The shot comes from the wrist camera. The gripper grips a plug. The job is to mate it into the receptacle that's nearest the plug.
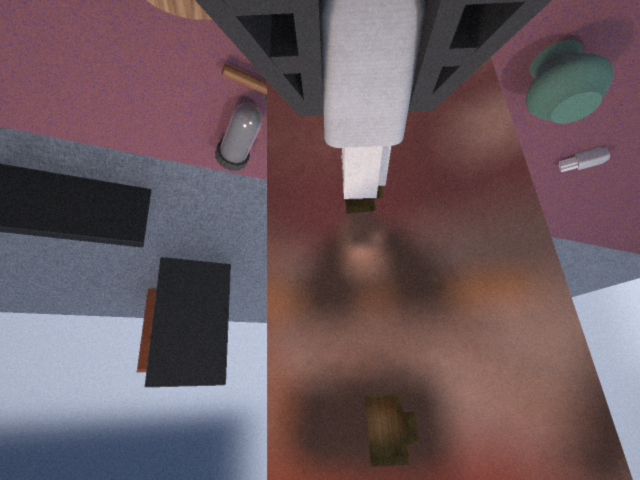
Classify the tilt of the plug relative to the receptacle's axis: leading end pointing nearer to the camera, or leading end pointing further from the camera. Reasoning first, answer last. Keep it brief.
If it were straight, the plug would be seen about 33° from end-on
It's seen about 43° from end-on
Its back end leans 43 - 33 = 10° further from the camera, so its leading end points nearer to the camera
Answer: Nearer

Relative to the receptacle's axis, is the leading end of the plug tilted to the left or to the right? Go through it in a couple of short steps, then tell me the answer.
Leading end at (358, 178)
30 mm back along its center line: (366, 38)
If it were straight, that would be at (355, 62)
The difference has a component of 12.3 px to the right
At about 6.92 px/mm, that's 12.3 / 6.92 = 1.8 mm
Its back end leans asin(1.8 / 30) = 3° that way, so its leading end points to the left
Answer: Left

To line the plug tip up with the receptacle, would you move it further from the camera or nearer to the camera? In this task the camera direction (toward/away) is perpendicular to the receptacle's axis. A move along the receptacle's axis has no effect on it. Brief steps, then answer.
Leading end at (358, 178), receptacle at (358, 190)
Gap along the axis ≈ 11.7 mm
Pushed straight in, it lands at (359, 204)
Its miss has a component of 14.1 px nearer to the camera
Scale that way ≈ 3.58 px/mm
Offset = 14.1 / 3.58 = 3.9 mm
Answer: Further

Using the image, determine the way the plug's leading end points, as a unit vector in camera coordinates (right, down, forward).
[0.04, 0.56, 0.83]

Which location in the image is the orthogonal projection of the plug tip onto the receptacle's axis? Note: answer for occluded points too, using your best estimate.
(358, 162)
